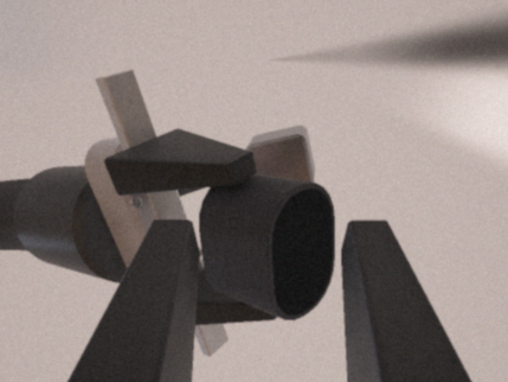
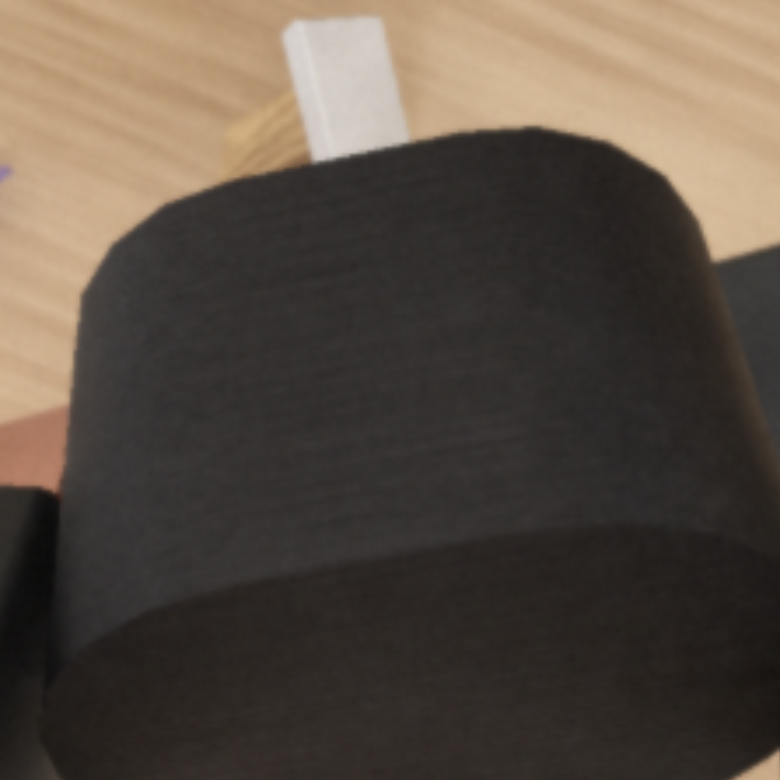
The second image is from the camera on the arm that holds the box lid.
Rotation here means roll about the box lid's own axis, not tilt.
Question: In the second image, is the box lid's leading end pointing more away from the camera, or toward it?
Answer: away
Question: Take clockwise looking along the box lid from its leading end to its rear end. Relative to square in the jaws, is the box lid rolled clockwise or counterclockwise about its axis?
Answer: clockwise
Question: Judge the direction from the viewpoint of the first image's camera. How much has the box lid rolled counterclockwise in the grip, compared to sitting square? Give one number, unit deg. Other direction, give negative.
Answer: -10
